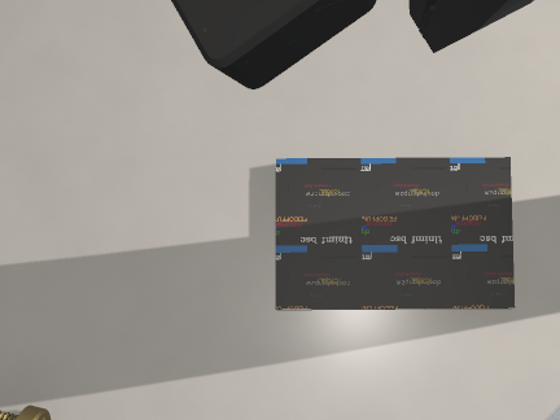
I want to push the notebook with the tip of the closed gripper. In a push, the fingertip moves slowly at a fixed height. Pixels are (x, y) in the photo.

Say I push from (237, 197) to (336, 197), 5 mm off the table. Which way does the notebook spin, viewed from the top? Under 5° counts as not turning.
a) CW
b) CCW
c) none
a
